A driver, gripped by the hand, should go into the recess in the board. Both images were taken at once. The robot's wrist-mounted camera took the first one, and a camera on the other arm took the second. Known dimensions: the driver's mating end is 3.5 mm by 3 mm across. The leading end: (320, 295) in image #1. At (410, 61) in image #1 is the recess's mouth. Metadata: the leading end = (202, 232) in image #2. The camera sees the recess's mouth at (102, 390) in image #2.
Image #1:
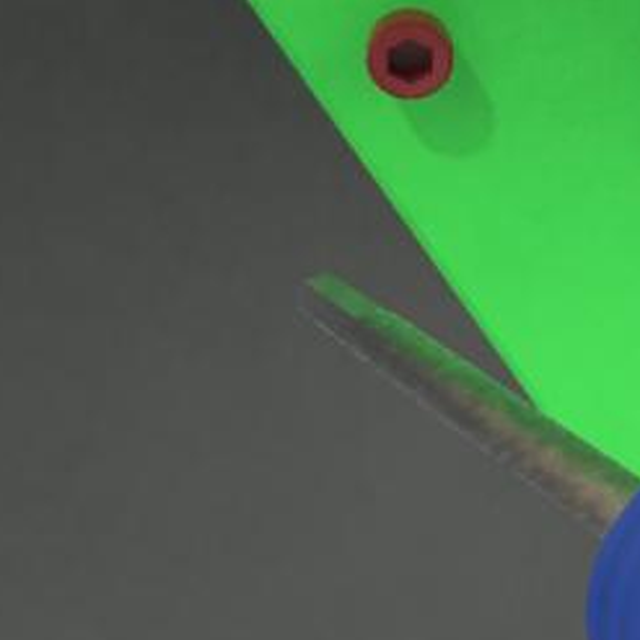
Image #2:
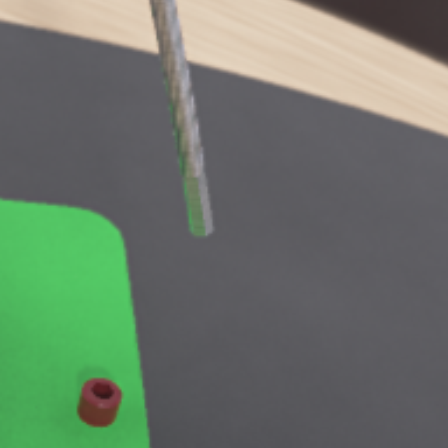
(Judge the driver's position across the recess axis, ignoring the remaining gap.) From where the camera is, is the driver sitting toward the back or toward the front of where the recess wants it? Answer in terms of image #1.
back
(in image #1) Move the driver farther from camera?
No
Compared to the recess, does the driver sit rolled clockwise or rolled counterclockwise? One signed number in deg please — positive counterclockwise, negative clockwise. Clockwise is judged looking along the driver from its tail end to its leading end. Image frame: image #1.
-19
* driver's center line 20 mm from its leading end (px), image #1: (438, 378)
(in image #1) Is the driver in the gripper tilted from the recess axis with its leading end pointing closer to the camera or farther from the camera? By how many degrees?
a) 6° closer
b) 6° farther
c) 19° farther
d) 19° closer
b
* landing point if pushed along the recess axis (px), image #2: (156, 376)
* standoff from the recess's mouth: 30.4 mm
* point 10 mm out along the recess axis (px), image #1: (410, 92)
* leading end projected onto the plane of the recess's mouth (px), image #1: (336, 166)
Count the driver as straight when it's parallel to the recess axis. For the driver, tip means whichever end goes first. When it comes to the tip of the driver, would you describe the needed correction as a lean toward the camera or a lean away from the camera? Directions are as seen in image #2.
Away
